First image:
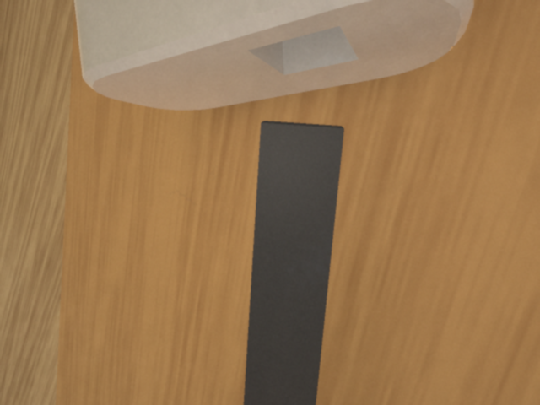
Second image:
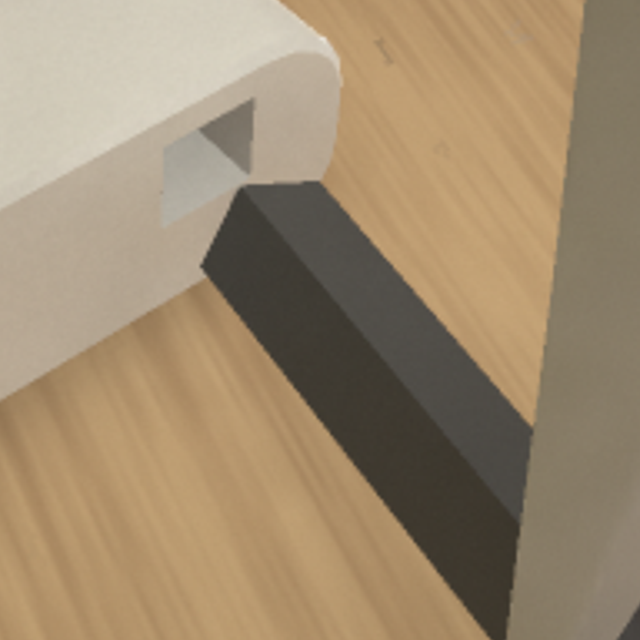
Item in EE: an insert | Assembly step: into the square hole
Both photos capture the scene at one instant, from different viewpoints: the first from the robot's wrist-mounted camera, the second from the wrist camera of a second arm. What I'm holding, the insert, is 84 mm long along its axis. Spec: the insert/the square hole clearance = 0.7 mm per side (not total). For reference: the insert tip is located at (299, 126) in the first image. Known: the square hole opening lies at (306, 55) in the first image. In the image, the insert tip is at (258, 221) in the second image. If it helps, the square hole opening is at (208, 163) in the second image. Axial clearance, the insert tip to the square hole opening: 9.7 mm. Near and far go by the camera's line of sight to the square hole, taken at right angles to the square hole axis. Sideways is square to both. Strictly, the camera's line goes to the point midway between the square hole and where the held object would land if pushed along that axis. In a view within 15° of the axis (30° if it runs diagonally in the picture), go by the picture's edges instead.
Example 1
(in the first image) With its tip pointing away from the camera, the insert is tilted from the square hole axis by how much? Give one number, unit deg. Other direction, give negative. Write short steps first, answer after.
Tip at (299, 126)
30 mm back along its center line: (284, 321)
If it were straight, that would be at (309, 328)
The difference has a component of 4.4 px away from the camera
At about 3.22 px/mm, that's 4.4 / 3.22 = 1.4 mm
Its rear end leans asin(1.4 / 30) = 3° that way, so its tip points toward the camera
So: -3
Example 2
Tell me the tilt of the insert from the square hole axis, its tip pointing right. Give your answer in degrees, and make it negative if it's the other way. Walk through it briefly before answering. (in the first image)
Tip at (299, 126)
30 mm back along its center line: (284, 321)
If it were straight, that would be at (309, 328)
The difference has a component of 25.2 px left
At about 6.48 px/mm, that's 25.2 / 6.48 = 3.9 mm
Its rear end leans asin(3.9 / 30) = 7° that way, so its tip points right
So: +7
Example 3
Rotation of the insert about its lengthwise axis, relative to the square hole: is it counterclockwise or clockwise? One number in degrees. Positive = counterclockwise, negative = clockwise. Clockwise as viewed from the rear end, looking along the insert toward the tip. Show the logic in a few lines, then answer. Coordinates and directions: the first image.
Across its tip, its midline runs from (263, 124) to (336, 129)
Matched to the square hole, that would run from (266, 126) to (336, 127)
So it's rolled about 24° clockwise
So: -24
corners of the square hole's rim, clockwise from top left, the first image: (247, 50), (339, 25), (358, 59), (284, 75)
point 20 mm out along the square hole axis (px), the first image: (312, 198)
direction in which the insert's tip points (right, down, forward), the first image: [0.07, -0.99, -0.15]
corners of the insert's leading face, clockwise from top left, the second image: (238, 183), (317, 178), (276, 257), (198, 264)
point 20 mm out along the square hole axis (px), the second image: (335, 279)
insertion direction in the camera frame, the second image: [-0.63, -0.58, 0.52]
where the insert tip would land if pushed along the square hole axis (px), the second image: (198, 166)
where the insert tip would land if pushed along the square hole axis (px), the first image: (296, 56)
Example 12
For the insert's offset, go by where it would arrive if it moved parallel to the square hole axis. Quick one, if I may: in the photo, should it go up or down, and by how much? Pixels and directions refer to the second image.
Up, 0.9 mm
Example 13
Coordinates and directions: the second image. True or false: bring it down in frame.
False
